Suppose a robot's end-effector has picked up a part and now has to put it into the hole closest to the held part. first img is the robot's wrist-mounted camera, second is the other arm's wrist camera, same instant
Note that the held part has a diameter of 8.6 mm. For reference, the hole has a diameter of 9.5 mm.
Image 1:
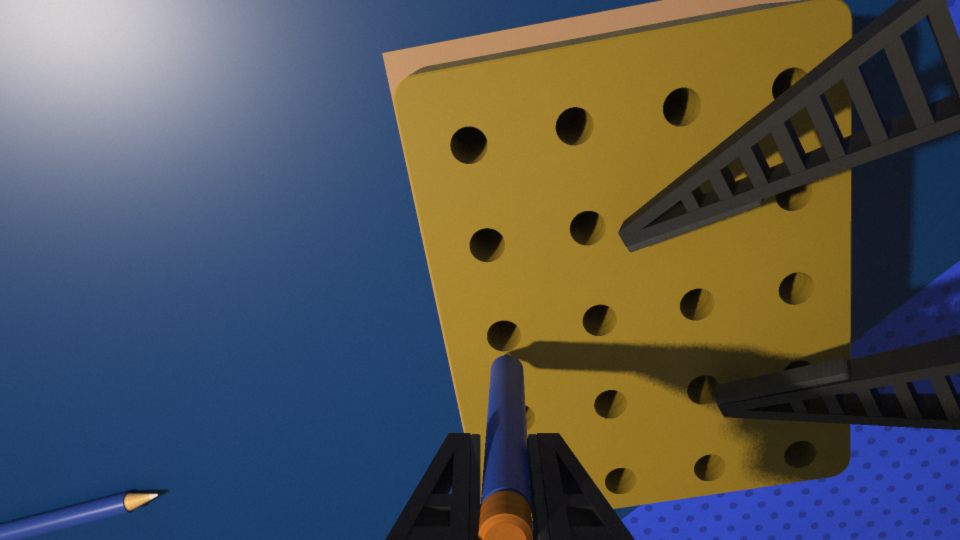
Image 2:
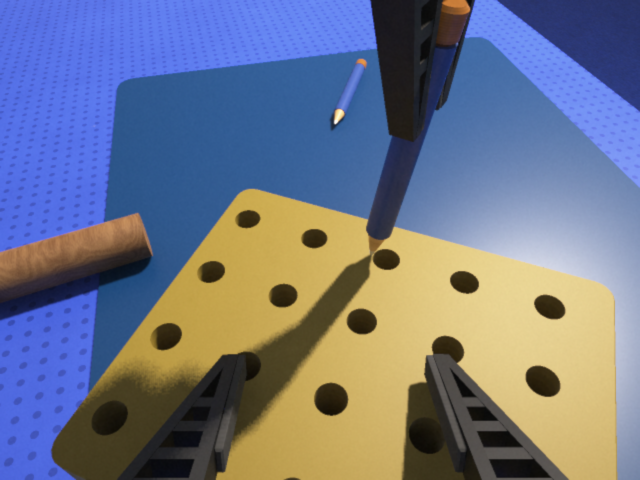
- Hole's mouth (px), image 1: [503, 336]
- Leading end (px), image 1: [507, 353]
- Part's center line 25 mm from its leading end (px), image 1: [506, 388]
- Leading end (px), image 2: [371, 254]
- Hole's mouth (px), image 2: [386, 259]
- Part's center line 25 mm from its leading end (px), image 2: [387, 204]
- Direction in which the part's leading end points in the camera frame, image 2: [-0.12, 0.65, 0.75]
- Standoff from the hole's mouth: 0 mm
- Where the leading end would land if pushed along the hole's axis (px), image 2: [371, 254]
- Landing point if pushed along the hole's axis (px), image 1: [507, 353]
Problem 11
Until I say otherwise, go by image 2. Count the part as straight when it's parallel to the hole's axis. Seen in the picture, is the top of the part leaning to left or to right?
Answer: right
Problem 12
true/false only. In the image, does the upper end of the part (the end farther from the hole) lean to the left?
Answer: false
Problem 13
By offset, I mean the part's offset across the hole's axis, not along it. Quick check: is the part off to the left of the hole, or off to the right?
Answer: It's off to the left.
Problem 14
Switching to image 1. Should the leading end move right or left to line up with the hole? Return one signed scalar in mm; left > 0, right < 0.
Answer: +1
